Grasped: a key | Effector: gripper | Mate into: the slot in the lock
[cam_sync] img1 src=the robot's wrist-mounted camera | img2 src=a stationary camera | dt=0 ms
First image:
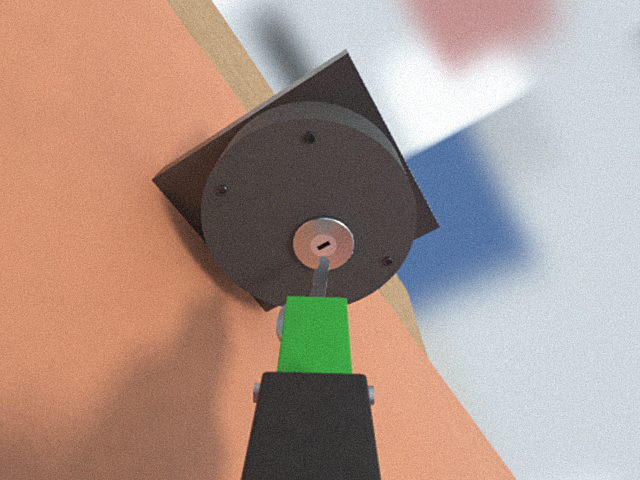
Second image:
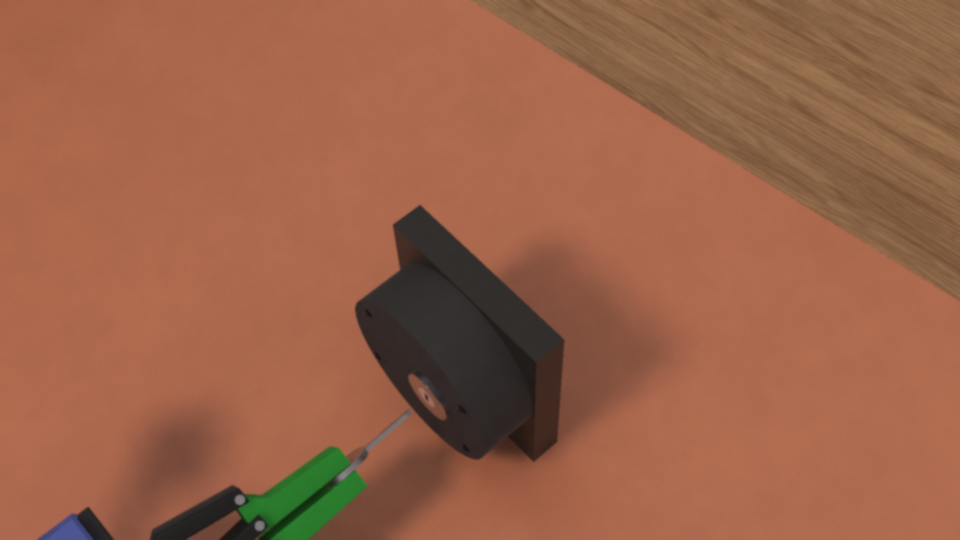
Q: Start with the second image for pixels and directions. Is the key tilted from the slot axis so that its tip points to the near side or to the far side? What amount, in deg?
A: Near side, 6°
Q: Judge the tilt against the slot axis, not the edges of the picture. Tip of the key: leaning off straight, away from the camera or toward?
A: Toward
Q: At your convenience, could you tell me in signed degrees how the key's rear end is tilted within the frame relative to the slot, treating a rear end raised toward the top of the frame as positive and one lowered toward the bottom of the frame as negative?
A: -2°
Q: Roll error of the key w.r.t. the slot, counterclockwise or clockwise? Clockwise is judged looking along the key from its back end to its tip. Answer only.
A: Clockwise
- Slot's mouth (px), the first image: [323, 245]
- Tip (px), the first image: [323, 257]
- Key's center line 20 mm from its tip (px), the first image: [318, 286]
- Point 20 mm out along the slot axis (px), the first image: [323, 269]
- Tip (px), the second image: [410, 410]
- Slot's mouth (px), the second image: [426, 397]
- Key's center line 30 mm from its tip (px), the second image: [363, 451]
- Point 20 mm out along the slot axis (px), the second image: [395, 422]
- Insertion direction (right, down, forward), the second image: [0.75, -0.58, 0.33]
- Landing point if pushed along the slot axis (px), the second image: [426, 397]
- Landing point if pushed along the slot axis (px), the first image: [323, 245]
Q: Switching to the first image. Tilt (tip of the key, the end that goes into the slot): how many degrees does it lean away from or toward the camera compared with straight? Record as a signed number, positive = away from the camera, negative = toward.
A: -3°
